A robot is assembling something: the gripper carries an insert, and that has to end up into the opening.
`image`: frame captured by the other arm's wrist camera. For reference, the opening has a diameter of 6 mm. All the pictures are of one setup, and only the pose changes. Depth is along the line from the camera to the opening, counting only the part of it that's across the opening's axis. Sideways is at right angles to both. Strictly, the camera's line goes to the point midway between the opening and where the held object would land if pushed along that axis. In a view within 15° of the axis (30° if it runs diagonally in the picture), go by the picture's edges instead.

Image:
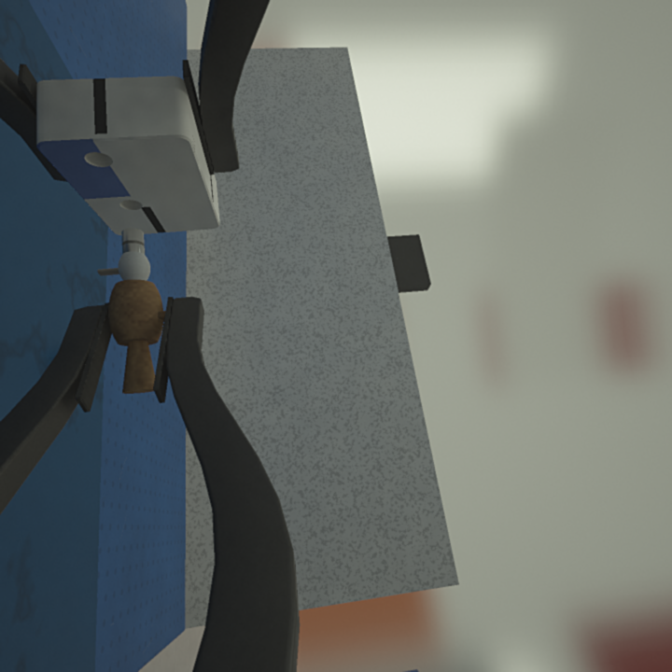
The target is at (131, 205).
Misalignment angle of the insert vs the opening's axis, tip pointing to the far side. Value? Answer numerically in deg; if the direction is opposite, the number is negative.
0
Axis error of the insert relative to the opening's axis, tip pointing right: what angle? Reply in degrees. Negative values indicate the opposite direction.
0
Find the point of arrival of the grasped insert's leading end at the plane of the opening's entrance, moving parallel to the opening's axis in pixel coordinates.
(131, 205)

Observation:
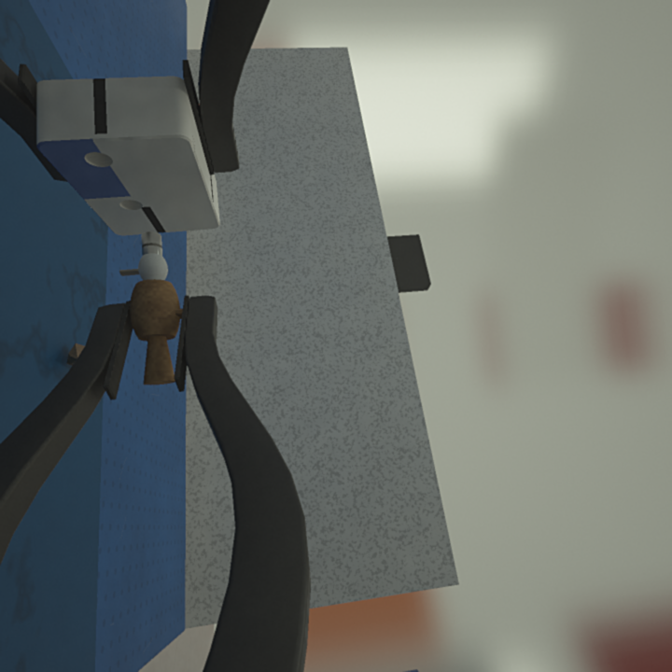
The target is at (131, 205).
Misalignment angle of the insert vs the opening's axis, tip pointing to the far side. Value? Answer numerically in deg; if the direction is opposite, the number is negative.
0
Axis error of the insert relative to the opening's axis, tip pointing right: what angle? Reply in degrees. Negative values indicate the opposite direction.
0
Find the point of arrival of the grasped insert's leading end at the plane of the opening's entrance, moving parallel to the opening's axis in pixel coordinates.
(150, 218)

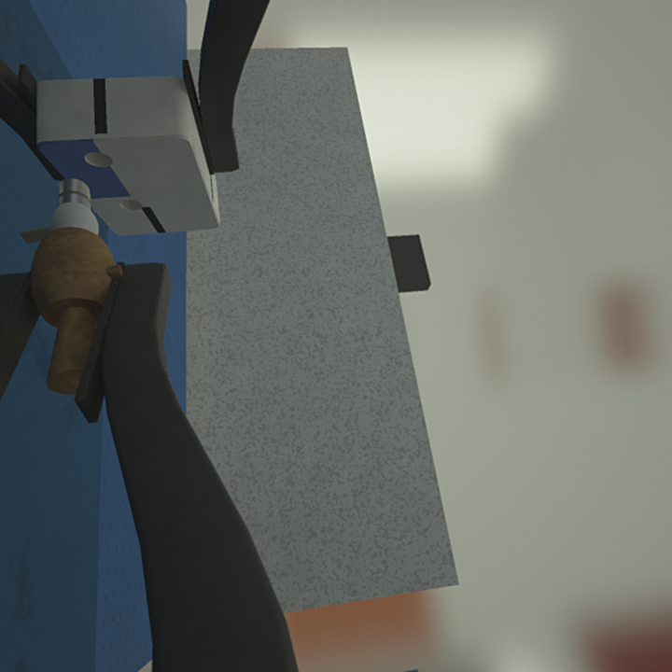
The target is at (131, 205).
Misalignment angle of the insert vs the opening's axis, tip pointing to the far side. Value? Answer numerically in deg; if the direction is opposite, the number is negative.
20
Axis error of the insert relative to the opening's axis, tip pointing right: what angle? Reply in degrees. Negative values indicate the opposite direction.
-1
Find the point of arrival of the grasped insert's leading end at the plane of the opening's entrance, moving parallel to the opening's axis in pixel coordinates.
(72, 130)

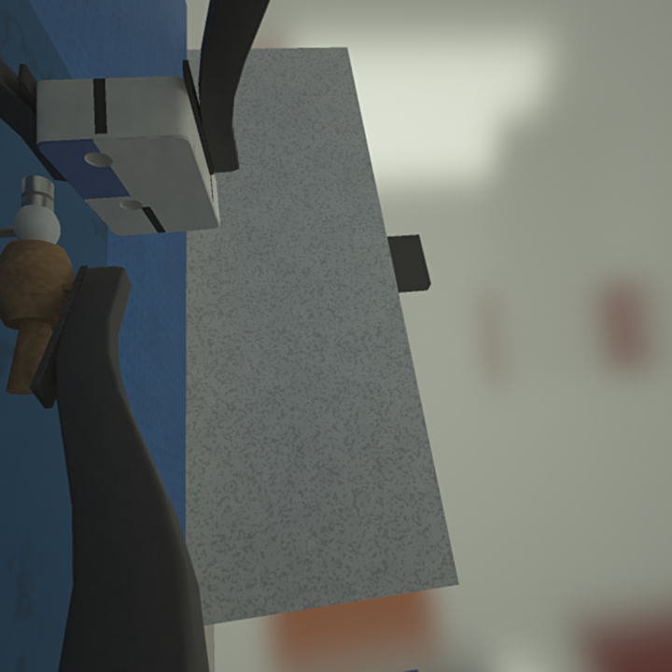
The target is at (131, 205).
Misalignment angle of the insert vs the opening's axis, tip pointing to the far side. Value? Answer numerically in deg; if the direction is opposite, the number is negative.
2
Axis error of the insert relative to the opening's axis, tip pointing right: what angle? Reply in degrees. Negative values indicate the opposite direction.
1
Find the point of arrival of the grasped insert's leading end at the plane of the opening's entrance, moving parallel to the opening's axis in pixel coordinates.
(38, 143)

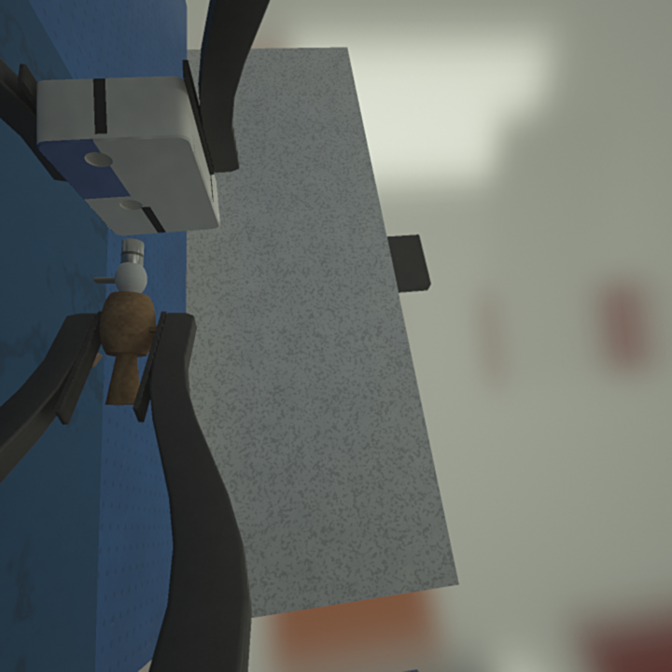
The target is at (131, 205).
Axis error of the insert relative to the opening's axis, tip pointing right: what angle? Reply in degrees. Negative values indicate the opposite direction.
5
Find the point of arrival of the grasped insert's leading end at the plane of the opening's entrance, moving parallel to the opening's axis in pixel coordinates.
(131, 205)

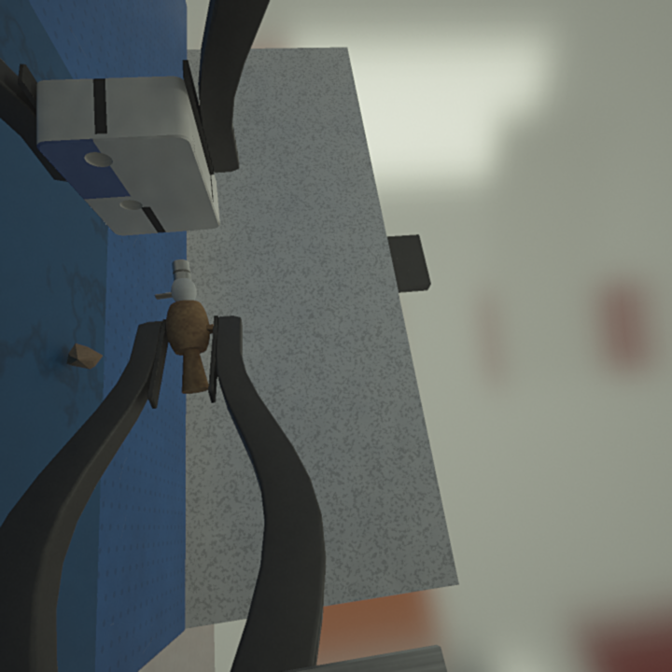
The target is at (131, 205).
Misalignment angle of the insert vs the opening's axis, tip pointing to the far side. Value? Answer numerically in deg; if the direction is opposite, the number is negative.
5
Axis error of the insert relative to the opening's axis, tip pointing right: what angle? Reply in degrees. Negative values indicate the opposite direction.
-2
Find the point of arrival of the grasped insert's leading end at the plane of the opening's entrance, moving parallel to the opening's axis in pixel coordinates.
(178, 242)

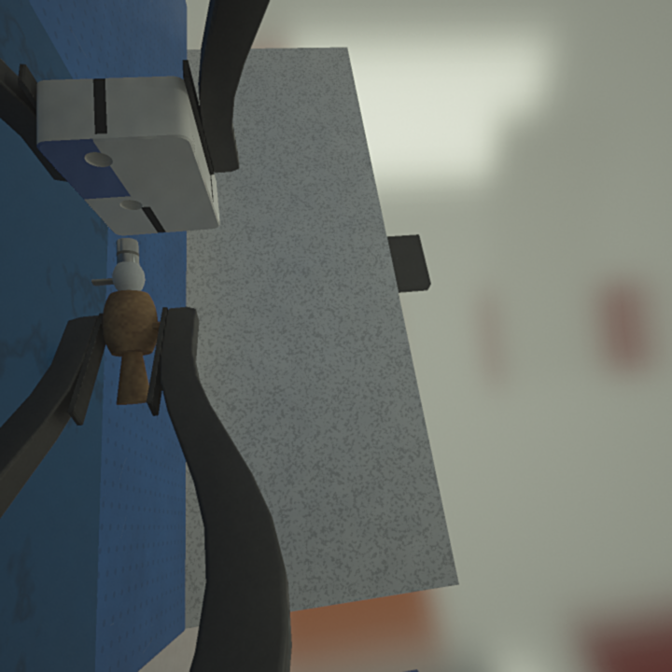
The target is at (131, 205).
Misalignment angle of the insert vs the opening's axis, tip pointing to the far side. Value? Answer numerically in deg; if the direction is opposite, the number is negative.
0
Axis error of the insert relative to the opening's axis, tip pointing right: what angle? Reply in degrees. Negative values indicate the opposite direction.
0
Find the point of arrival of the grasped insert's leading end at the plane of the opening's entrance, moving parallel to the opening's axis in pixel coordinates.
(125, 205)
